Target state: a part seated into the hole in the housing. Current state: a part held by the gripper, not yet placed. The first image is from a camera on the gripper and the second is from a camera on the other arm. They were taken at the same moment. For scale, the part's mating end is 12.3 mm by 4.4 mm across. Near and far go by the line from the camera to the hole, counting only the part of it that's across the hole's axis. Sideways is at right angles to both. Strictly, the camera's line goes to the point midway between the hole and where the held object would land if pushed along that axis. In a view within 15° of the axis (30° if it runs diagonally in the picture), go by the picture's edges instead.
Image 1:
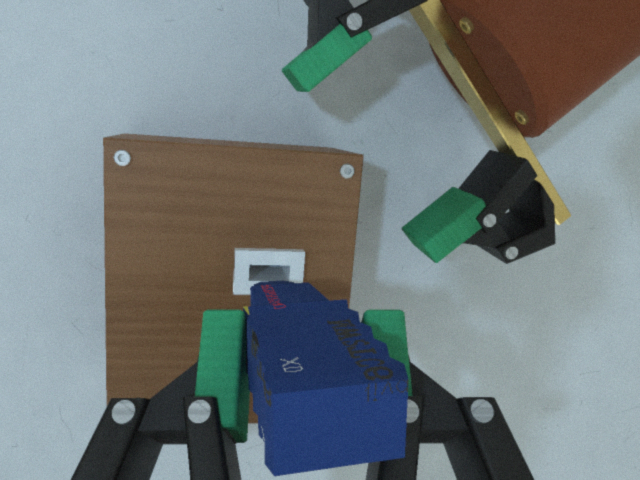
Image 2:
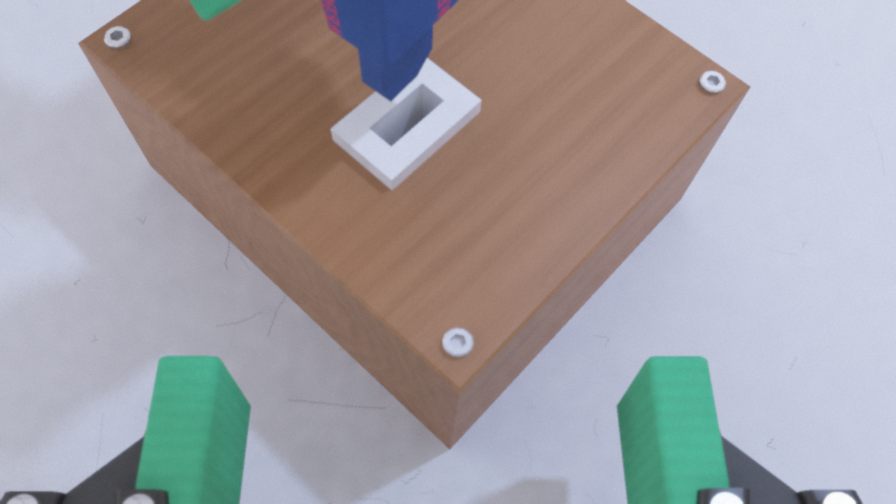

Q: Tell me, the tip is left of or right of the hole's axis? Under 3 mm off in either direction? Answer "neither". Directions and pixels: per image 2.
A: neither
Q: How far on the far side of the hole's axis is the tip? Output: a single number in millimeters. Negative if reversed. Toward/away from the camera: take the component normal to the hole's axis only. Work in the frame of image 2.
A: 1.5
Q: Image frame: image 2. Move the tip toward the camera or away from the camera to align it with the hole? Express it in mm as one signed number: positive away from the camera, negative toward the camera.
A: -1.5
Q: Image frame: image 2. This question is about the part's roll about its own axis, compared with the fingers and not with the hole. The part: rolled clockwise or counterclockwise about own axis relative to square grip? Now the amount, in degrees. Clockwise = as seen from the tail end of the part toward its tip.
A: counterclockwise, 0.1°
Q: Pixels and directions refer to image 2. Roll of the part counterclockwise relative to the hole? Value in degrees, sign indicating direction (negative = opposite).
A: 3.9
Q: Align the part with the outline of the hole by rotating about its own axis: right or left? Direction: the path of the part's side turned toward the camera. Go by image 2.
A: left
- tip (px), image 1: (271, 284)
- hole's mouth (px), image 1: (269, 273)
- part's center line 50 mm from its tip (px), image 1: (304, 352)
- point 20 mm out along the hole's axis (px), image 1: (278, 292)
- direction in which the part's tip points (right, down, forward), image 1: [-0.22, -0.22, 0.95]
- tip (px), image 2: (398, 85)
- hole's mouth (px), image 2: (407, 114)
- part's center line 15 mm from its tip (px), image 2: (395, 25)
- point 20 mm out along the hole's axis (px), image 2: (405, 37)
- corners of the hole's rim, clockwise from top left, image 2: (368, 128), (422, 82), (444, 100), (391, 146)
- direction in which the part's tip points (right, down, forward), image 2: [-0.02, 0.40, 0.92]
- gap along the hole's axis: 6.3 mm
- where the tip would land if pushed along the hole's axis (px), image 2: (399, 107)
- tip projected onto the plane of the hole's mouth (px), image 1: (268, 278)
